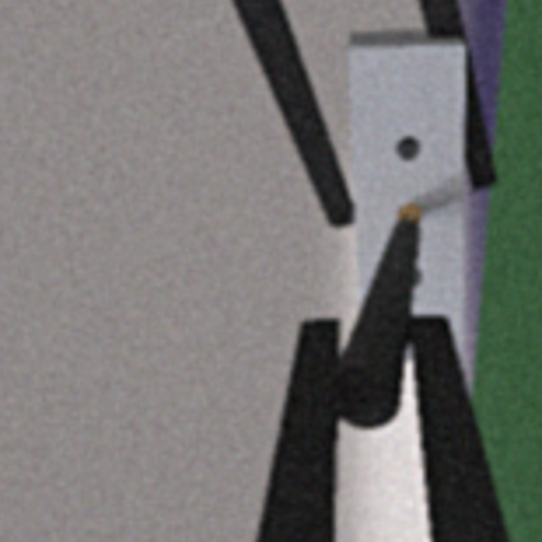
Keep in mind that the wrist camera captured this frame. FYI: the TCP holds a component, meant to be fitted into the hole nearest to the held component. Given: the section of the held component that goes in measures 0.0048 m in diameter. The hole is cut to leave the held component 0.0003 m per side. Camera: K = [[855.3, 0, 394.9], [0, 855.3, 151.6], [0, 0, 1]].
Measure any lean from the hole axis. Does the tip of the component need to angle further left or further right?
Further left
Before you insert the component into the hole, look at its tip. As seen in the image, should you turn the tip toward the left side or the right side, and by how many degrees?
The left side, 9 degrees
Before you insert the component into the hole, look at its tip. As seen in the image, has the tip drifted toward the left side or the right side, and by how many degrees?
The right side, 9 degrees
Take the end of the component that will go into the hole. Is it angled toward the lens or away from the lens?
Away from the lens
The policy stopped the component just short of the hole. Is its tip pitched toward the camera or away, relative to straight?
Its tip is pitched away from the camera.
